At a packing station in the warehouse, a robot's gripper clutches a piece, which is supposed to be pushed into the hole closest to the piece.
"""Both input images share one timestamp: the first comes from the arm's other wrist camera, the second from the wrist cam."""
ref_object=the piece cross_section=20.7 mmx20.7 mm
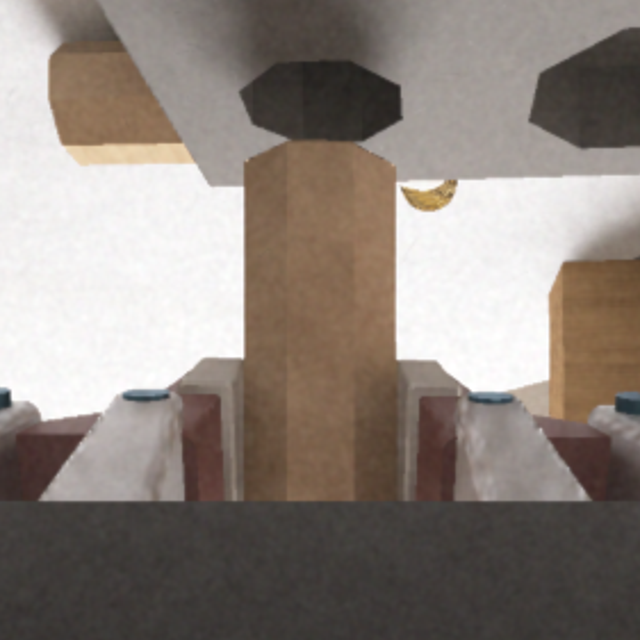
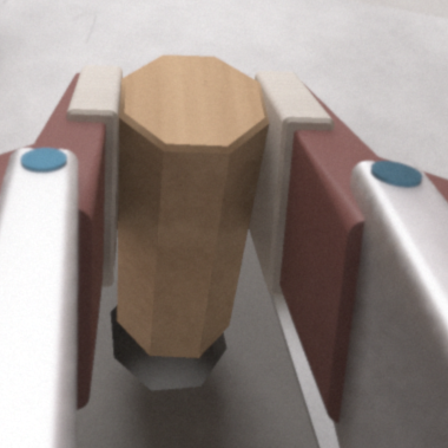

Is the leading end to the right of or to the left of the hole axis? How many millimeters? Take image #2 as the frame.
0 mm

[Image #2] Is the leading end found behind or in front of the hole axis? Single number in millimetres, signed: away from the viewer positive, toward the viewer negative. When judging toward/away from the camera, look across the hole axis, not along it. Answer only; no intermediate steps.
0
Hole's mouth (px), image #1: (323, 106)
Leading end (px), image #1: (320, 173)
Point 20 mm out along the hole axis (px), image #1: (323, 244)
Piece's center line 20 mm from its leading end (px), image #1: (320, 313)
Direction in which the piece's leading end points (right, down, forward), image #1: [0.00, -1.00, 0.04]
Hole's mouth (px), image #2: (167, 329)
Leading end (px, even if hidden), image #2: (172, 303)
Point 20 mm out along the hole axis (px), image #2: (172, 269)
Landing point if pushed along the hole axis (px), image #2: (169, 332)
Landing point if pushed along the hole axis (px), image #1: (320, 104)
